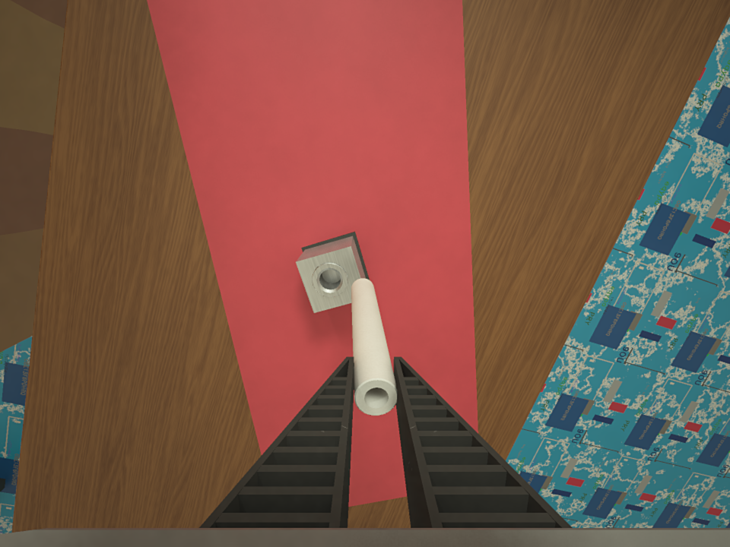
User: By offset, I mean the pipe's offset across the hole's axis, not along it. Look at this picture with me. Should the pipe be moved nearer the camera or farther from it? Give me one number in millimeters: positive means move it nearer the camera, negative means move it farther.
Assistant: -6.6 mm

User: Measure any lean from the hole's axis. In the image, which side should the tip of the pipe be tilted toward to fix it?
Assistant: Right

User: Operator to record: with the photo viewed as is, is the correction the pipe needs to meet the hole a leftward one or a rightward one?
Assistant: Leftward

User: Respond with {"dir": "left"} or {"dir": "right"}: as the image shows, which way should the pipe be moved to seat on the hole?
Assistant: {"dir": "left"}
